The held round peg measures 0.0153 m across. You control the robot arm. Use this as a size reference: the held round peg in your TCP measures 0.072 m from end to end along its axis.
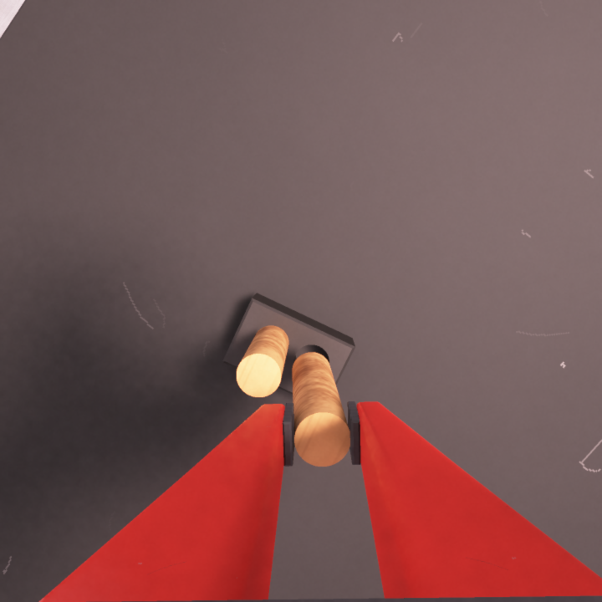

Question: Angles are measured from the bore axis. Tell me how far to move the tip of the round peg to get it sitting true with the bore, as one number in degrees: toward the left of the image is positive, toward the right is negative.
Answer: -3°
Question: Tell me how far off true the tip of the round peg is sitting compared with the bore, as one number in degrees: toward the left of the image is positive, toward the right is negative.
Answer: 3°
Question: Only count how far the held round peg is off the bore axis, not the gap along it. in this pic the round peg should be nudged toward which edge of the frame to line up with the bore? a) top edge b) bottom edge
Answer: b
